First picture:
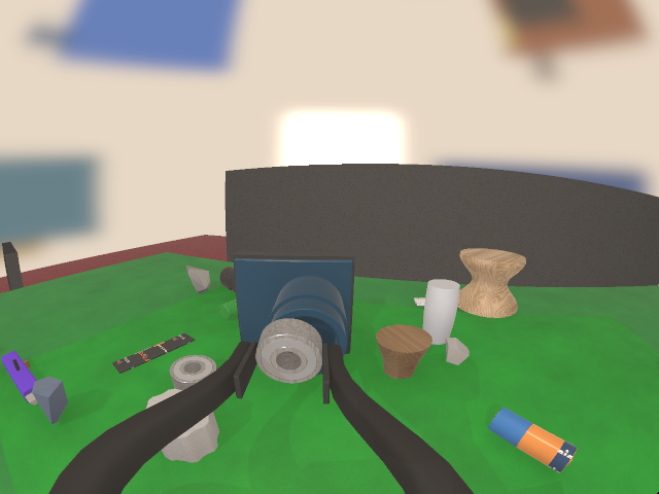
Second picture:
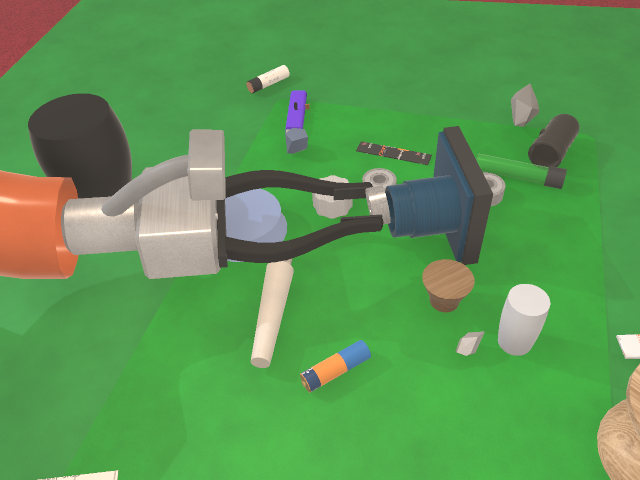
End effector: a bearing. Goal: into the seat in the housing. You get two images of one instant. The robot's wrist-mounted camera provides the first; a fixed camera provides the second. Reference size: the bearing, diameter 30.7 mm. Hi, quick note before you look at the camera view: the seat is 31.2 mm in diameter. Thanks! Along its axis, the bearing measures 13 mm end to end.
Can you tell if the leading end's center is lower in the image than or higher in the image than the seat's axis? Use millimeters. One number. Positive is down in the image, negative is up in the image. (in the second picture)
-6
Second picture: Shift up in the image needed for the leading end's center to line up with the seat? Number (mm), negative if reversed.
-6
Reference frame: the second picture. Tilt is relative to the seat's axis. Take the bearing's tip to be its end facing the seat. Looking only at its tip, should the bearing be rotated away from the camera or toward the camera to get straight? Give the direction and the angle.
Away from the camera, 4.4°
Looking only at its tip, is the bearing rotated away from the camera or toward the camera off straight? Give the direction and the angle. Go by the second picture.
Toward the camera, 4.4°
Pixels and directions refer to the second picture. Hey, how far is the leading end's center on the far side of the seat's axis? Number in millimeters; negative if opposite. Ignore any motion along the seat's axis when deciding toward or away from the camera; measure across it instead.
+4
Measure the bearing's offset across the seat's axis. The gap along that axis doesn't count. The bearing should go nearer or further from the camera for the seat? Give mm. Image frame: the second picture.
Nearer, 4 mm.
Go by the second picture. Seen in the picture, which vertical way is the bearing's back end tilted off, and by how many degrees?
Down, 5.0°
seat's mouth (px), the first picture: [306, 345]
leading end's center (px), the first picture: [291, 343]
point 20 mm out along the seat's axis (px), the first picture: [304, 368]
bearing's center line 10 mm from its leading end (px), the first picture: [289, 356]
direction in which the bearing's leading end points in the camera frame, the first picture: [-0.02, -0.25, 0.97]
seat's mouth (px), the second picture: [390, 211]
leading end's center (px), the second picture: [385, 204]
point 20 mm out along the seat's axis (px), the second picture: [365, 215]
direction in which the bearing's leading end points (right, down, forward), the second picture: [0.98, -0.21, -0.02]
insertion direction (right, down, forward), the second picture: [0.99, -0.13, 0.06]
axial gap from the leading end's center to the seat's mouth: 2 mm
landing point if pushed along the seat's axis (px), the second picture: [388, 203]
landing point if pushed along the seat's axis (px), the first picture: [291, 341]
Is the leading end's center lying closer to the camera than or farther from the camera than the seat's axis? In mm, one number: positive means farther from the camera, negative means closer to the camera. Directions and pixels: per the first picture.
-1
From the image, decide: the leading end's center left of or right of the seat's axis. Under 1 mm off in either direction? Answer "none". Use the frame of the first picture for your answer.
left
